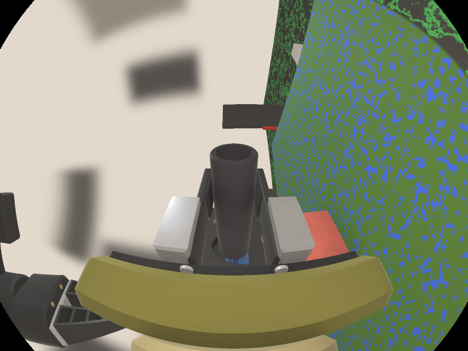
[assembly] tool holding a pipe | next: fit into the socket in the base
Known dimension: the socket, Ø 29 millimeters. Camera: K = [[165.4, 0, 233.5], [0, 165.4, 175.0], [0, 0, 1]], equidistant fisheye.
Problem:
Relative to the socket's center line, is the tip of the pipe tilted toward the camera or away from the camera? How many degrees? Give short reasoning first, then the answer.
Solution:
If it were straight, the pipe would be seen about 34° from end-on
It's seen about 33° from end-on
Its back end leans 34 - 33 = 1° toward the camera, so its tip points away from the camera
=> 1° away
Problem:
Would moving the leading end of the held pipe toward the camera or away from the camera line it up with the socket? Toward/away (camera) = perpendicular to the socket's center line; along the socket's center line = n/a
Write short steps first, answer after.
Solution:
Tip at (233, 246), socket at (225, 245)
Gap along the axis ≈ 10.4 mm
Pushed straight in, it lands at (234, 252)
Its miss has a component of 7.5 px toward the camera
Scale that way ≈ 0.8 px/mm
Offset = 7.5 / 0.8 = 9.4 mm
=> away
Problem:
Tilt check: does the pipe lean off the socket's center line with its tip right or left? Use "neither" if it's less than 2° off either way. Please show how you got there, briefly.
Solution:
Tip at (233, 246)
50 mm back along its center line: (233, 210)
If it were straight, that would be at (232, 209)
The difference has a component of 1.4 px right
At about 1.35 px/mm, that's 1.4 / 1.35 = 1.0 mm
Its back end leans asin(1.0 / 50) = 1° that way, so its tip points left
=> neither
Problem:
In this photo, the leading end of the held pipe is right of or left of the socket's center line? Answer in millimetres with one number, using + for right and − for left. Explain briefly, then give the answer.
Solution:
Tip at (233, 246), socket at (225, 245)
Gap along the axis ≈ 10.4 mm
Pushed straight in, it lands at (234, 252)
Its miss has a component of 8.2 px right
Scale that way ≈ 0.98 px/mm
Offset = 8.2 / 0.98 = 8.4 mm
=> 8.4
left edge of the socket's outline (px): (211, 246)
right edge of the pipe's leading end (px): (248, 245)
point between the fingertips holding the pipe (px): (233, 179)
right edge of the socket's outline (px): (239, 244)
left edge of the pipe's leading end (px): (219, 247)
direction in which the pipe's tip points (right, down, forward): [0.00, 0.84, 0.54]
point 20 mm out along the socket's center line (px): (224, 233)
